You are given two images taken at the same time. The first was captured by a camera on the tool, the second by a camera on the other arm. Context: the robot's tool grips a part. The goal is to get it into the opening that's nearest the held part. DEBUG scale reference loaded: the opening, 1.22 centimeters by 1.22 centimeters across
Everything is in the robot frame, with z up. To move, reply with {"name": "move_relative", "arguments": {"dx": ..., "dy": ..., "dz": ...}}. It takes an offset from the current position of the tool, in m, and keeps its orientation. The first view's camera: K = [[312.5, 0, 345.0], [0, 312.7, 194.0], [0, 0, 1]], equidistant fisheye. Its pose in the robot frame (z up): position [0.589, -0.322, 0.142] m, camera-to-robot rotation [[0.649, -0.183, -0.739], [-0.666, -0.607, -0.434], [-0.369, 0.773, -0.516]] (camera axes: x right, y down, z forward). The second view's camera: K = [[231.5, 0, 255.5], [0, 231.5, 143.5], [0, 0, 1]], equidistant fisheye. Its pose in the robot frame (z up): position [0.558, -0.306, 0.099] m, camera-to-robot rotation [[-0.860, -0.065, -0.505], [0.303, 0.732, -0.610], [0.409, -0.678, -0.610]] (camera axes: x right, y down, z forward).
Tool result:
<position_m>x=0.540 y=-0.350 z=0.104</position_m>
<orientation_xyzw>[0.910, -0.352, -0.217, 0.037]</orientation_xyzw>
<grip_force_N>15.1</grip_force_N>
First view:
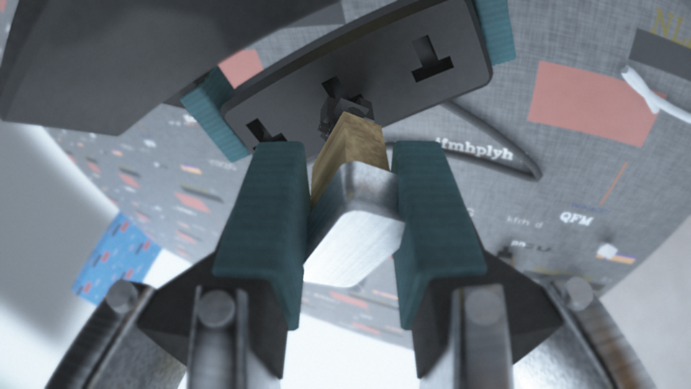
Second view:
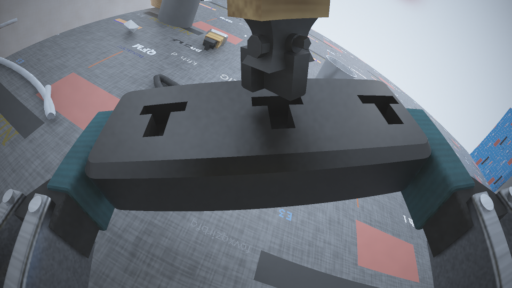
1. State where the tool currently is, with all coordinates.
x=0.540 y=-0.350 z=0.104
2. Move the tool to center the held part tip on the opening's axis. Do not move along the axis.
{"name": "move_relative", "arguments": {"dx": 0.001, "dy": 0.003, "dz": 0.000}}
